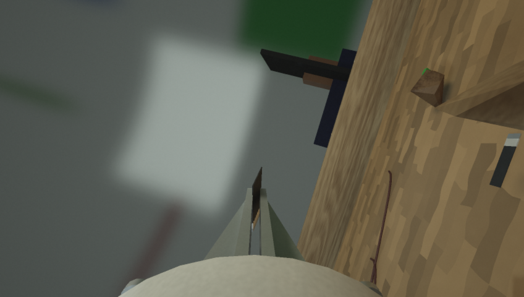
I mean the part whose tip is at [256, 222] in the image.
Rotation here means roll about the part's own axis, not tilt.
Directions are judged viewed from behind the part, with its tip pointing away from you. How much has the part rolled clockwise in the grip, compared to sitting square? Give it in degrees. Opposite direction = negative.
19

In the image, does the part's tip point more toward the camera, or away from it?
Away
